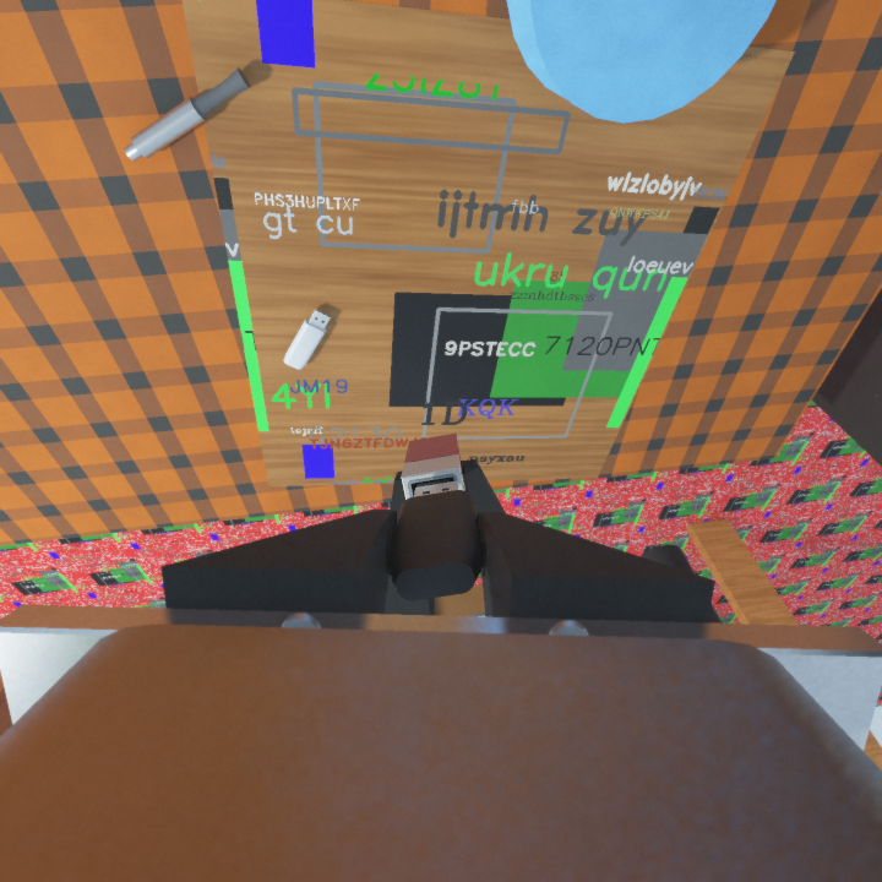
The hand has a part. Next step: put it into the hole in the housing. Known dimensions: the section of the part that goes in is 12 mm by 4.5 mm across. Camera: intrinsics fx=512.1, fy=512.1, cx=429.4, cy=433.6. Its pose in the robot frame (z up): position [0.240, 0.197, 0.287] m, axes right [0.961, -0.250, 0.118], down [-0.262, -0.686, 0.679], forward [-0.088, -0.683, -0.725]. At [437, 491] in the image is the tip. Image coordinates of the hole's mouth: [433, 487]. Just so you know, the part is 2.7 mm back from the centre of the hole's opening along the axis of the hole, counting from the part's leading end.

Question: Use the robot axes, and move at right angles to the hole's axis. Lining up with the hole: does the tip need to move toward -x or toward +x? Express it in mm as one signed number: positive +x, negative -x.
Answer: -1
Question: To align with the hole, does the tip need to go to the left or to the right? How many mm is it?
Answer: left, 1 mm
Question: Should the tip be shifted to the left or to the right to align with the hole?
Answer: left
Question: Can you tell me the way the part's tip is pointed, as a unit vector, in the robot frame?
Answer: [0.00, -0.50, -0.87]
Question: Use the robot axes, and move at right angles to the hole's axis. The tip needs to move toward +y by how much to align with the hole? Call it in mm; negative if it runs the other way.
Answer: 0
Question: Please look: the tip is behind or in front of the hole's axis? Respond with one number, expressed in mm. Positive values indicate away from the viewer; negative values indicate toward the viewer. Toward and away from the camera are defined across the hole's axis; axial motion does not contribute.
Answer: 0
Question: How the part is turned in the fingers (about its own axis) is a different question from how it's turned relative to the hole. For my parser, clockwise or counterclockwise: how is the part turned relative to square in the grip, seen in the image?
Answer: counterclockwise
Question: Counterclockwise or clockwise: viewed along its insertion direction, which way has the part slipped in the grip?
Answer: It has slipped counterclockwise in the grip.
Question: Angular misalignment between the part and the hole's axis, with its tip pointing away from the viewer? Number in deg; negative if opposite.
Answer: 0.0
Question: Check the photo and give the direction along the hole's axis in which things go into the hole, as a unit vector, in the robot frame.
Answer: [0.00, -0.50, -0.87]
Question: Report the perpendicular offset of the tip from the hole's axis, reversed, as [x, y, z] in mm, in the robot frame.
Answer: [-1.2, 0.3, -0.2]
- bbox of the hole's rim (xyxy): [410, 476, 456, 499]
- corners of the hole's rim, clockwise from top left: [410, 483], [453, 476], [456, 492], [413, 499]
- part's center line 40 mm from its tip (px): [435, 560]
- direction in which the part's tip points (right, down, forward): [0.02, -0.25, 0.97]
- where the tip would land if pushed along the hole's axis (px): [437, 487]
